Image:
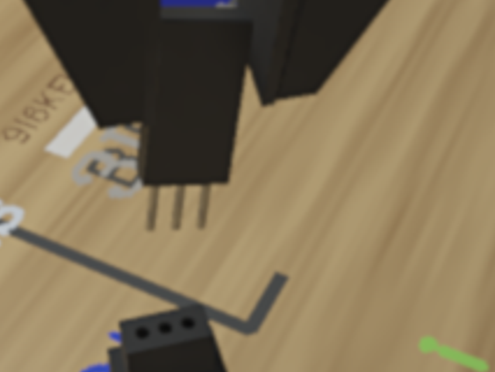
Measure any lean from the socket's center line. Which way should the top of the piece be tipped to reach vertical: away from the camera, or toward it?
toward
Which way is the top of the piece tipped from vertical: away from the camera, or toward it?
away
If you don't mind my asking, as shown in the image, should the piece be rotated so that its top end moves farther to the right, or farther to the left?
Its top end should move 8° farther to the left.
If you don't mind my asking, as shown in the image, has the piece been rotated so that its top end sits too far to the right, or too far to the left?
Its top end sits 8° too far to the right.
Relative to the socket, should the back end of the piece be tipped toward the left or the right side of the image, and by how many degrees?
Toward the left side, 8 degrees
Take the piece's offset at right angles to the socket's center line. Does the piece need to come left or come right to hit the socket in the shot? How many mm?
Left, 2 mm
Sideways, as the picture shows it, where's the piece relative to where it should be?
Too far right
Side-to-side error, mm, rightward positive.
2 mm
